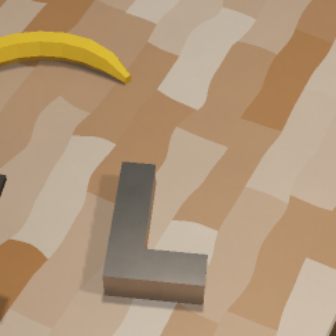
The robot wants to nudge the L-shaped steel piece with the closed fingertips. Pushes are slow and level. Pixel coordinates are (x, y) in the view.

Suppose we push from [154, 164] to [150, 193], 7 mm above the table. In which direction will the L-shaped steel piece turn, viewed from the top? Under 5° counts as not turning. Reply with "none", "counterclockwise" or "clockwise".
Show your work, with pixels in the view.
In the view, it goes mostly down.
The center of mass is at [143, 243]. Projected to the push's height, it's at [143, 248].
The push's line passes through the center of mass.
Pushing down, through the center of mass, slides it with almost no turn.
Answer: none
